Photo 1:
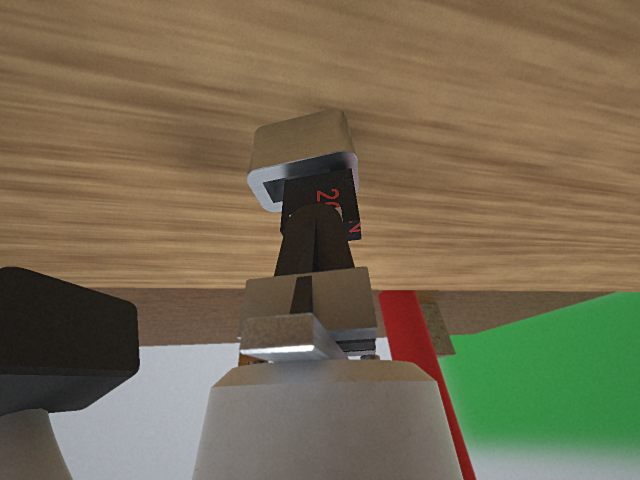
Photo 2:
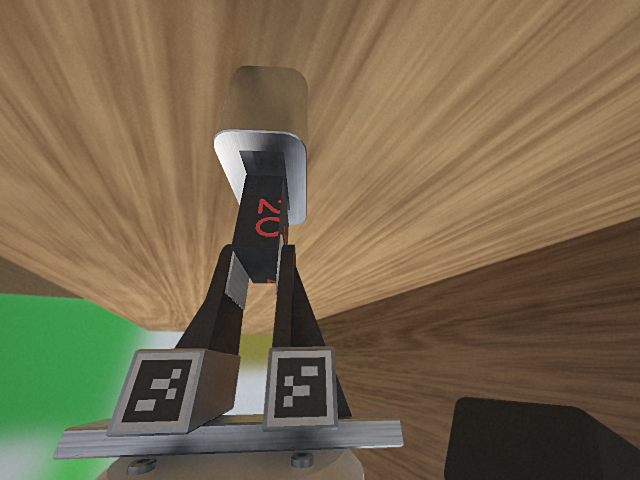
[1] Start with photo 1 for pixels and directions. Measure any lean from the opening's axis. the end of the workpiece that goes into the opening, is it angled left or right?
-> right
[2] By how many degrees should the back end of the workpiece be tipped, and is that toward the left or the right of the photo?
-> 2.6°, toward the right.
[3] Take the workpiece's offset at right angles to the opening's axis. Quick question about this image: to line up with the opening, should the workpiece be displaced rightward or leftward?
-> It should be displaced leftward.
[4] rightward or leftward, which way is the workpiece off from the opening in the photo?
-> rightward
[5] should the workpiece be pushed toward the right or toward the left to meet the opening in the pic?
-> toward the left
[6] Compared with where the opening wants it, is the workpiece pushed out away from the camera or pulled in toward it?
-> Pulled in
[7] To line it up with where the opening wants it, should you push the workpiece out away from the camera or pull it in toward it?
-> Push out
